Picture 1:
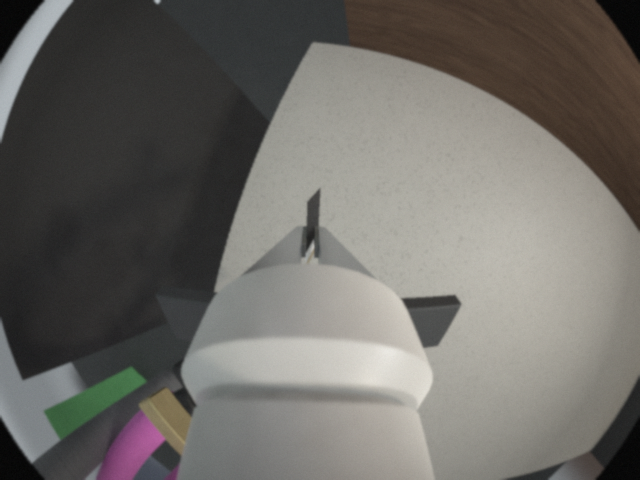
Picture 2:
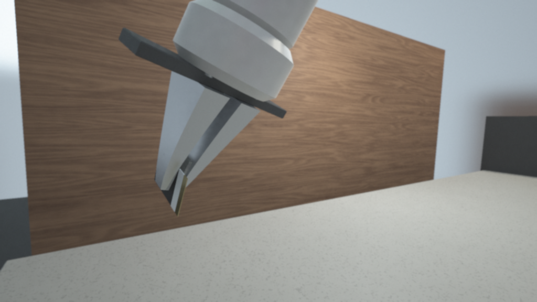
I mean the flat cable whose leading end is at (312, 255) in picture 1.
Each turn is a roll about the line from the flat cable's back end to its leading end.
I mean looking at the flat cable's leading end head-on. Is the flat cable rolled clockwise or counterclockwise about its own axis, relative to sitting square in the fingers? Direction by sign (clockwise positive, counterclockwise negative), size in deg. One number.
-14
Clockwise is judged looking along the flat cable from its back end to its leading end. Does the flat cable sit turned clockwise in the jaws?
yes
